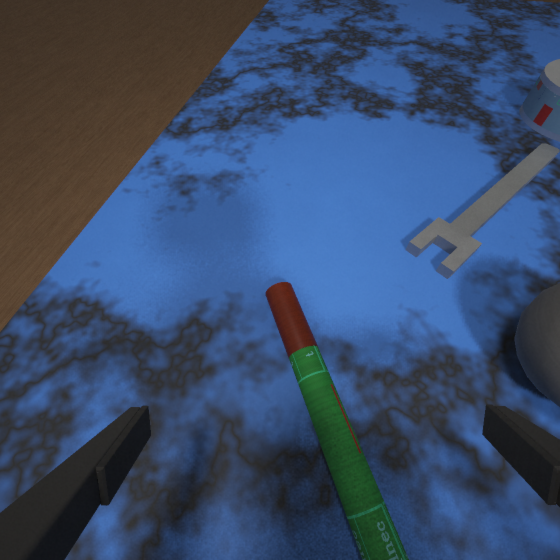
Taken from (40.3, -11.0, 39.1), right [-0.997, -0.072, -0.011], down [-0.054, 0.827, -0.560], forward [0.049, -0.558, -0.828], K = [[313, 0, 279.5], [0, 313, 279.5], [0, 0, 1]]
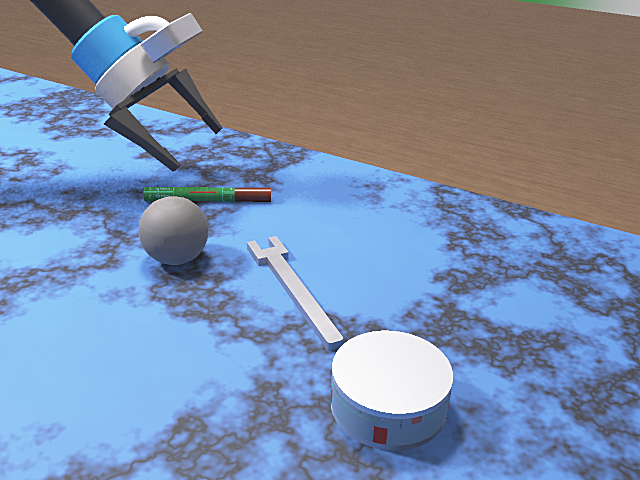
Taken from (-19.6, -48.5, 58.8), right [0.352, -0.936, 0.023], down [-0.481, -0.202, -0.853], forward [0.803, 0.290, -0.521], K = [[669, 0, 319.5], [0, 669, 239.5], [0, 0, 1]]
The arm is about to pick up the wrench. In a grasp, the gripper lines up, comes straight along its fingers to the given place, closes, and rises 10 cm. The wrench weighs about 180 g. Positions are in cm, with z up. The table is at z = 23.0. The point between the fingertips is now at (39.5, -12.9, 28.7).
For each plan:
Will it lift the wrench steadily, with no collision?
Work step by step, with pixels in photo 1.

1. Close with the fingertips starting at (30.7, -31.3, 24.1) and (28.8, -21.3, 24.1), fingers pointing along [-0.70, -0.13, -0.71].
Open fingertips: (431, 174) and (499, 289)
Their height above the table: 1.1 cm
Way in: clear.
The fingers overlap it by 0.2 cm from their tips.
They meet a corner or a slope.
That's too steep for friction to hold.
Answer: No.
